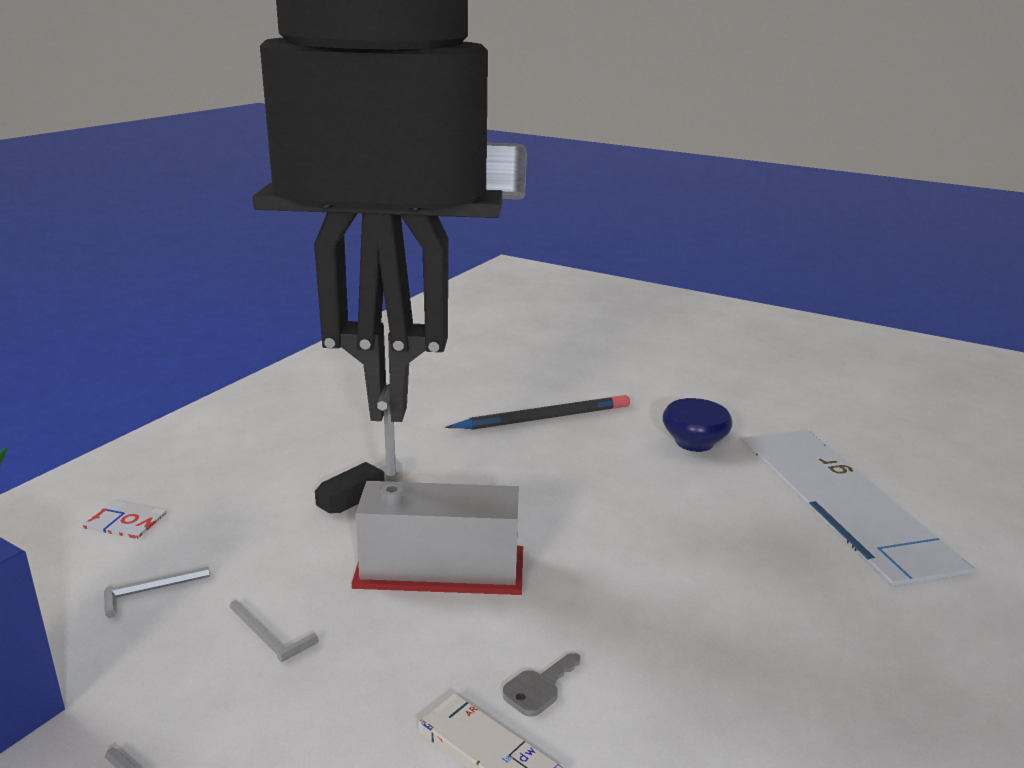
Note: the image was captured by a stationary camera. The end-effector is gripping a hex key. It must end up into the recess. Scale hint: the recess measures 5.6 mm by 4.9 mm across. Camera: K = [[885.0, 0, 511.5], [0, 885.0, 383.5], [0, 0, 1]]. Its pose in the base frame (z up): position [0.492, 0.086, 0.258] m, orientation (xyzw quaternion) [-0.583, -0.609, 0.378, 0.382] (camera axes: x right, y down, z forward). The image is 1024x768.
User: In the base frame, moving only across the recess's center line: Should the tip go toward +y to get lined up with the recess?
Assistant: Yes
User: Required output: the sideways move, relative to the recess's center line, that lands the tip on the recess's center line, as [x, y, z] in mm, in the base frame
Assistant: [11.5, 2.0, 0.0]
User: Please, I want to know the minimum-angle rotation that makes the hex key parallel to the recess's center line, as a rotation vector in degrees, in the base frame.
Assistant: [0, 0, 0]
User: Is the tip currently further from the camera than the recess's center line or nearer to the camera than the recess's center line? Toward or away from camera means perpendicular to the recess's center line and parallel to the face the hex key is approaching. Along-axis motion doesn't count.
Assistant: Further
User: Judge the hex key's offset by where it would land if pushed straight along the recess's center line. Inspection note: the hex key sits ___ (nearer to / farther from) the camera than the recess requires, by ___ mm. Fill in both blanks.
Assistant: Farther from, 12 mm
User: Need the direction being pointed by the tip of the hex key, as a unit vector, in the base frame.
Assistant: [0.00, 0.00, -1.00]
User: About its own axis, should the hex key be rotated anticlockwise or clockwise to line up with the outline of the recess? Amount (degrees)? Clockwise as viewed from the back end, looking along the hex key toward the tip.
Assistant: Can't tell exactly from this view: somewhere between 13 degrees clockwise and 30 degrees anticlockwise. I'd look again from closer, or from another side.
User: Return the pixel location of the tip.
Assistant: (391, 474)
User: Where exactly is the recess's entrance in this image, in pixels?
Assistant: (391, 489)
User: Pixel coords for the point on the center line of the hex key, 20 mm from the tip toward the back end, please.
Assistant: (389, 436)
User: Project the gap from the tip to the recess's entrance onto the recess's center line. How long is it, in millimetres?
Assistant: 1 mm
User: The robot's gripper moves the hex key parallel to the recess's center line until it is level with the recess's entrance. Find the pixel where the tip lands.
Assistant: (391, 476)
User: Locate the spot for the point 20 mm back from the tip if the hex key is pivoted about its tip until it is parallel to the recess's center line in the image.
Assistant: (389, 436)
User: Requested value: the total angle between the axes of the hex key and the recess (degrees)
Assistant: 0
